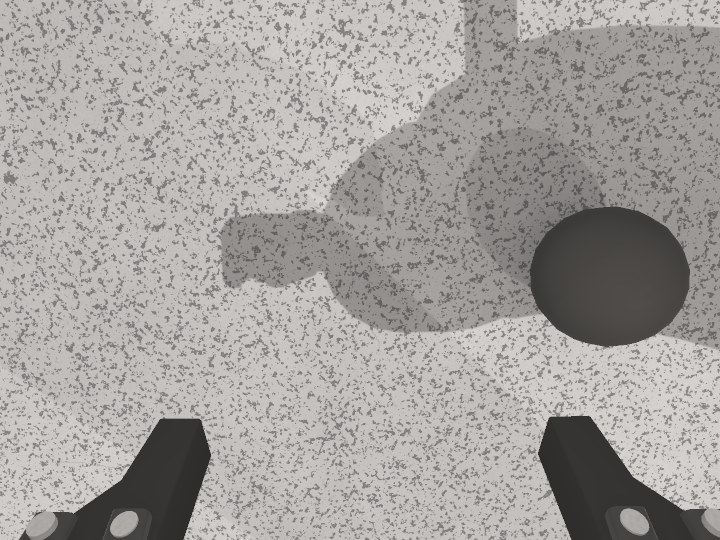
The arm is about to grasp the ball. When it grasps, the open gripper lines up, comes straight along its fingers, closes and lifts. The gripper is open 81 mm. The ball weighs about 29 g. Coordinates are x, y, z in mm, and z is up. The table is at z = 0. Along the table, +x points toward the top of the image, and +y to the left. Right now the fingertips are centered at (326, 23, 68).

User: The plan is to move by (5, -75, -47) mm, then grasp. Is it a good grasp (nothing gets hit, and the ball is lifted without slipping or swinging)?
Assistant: No.

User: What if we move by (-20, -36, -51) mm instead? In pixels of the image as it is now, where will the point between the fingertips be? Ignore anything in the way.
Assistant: (468, 407)

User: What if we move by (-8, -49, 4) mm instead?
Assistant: (581, 477)

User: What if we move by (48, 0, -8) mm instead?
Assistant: (374, 236)

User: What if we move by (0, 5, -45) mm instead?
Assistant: (357, 363)

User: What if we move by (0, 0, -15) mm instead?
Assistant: (372, 406)

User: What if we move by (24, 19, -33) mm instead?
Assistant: (309, 302)

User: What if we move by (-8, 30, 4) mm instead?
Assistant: (246, 476)
